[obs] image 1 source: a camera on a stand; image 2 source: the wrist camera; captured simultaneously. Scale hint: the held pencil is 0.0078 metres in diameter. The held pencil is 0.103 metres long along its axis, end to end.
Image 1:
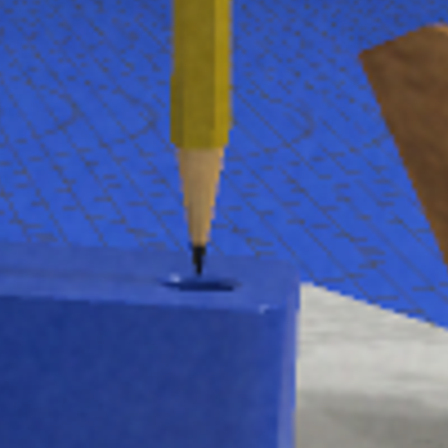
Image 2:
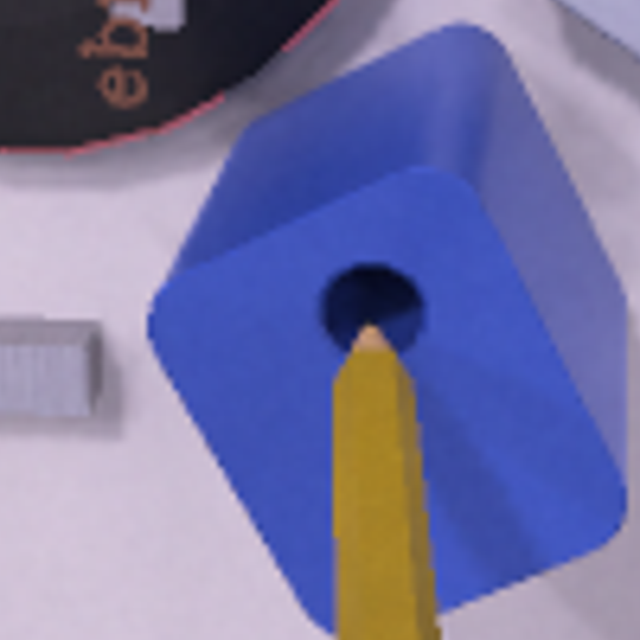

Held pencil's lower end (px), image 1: (198, 274)
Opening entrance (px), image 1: (199, 283)
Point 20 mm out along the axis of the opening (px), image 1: (204, 136)
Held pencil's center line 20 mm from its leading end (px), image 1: (200, 130)
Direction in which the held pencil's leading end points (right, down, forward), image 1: [-0.05, 0.92, 0.38]
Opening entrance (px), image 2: (372, 315)
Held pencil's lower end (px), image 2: (369, 322)
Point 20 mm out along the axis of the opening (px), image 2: (352, 389)
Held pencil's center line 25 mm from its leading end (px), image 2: (374, 407)
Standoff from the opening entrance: 1.2 mm
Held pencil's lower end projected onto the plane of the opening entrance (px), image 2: (370, 318)
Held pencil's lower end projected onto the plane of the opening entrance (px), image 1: (198, 282)
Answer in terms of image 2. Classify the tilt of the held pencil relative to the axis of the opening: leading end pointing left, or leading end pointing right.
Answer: Left
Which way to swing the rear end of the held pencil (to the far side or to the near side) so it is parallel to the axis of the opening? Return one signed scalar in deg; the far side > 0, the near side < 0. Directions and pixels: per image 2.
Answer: 4.2
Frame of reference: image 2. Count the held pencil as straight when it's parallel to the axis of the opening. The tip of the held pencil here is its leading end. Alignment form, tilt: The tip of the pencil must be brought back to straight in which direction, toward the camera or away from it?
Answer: The tip must be brought back 4.2° toward the camera.
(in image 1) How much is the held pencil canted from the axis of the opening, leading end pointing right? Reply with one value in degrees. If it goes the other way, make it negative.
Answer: 1.5
